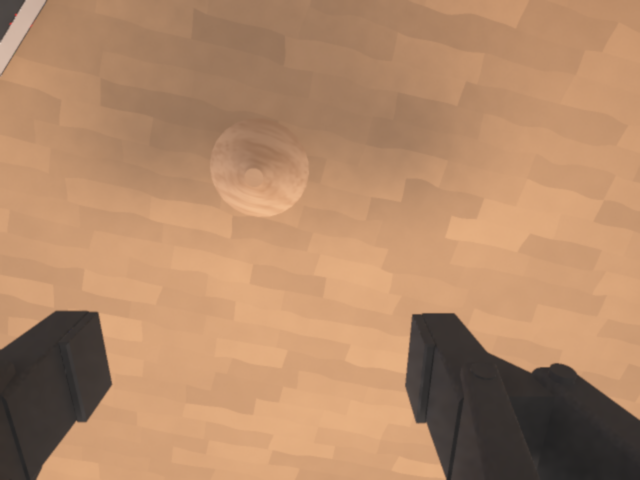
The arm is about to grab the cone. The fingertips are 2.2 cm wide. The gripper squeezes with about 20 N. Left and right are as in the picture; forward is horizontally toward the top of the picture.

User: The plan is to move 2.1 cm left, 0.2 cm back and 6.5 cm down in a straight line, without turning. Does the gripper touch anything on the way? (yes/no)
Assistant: no
